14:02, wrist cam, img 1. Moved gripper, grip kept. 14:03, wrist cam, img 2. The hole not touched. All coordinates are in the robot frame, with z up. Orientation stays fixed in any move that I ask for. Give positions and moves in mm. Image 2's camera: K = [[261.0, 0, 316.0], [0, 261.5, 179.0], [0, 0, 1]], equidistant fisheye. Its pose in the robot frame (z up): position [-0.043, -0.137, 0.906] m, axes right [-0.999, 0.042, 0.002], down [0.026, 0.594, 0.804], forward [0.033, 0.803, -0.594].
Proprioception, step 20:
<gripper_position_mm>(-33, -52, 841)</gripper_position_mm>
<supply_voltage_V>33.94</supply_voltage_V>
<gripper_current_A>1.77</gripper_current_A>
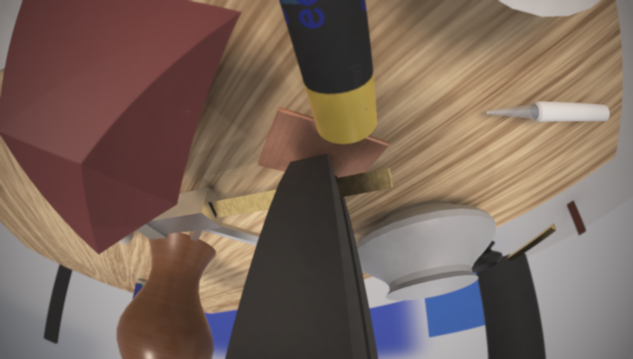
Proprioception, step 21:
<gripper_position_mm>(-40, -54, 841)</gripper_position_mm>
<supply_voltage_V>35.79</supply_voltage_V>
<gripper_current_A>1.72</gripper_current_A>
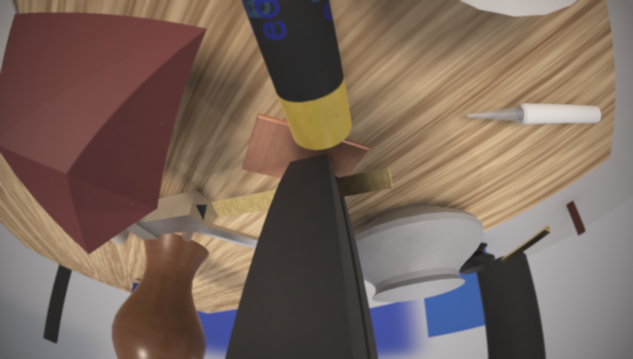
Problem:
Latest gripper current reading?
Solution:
1.72 A

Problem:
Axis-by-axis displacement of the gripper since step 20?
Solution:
(-7, -2, 0)
